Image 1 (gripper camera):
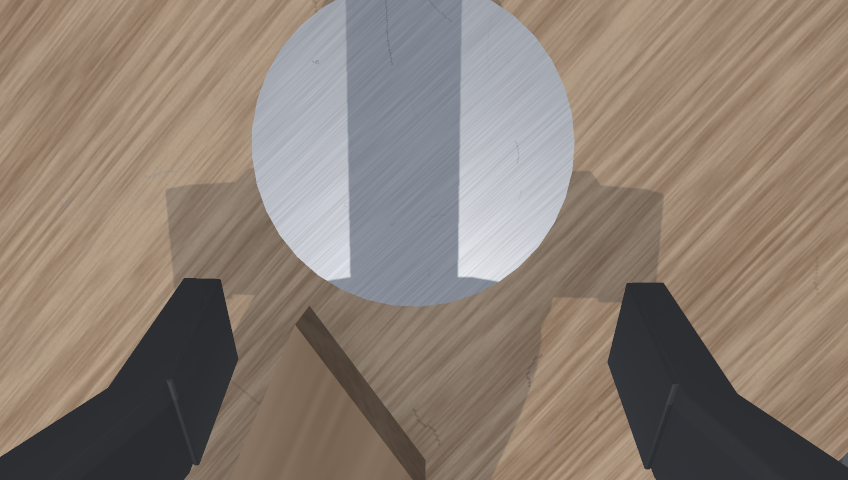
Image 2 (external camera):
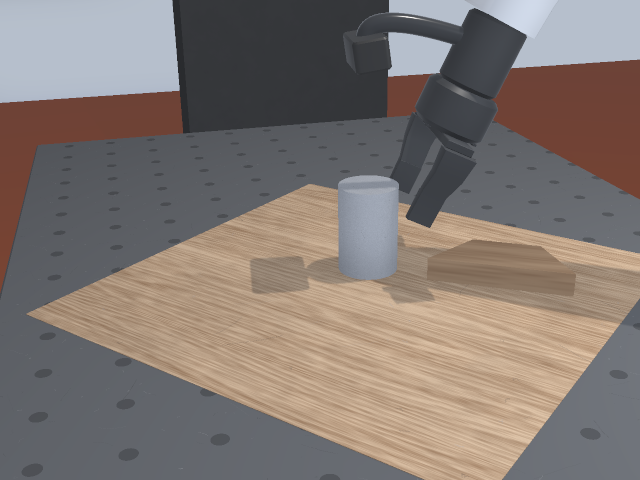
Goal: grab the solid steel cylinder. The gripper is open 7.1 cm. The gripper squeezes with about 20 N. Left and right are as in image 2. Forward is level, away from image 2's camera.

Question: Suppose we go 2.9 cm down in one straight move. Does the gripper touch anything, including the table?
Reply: No.
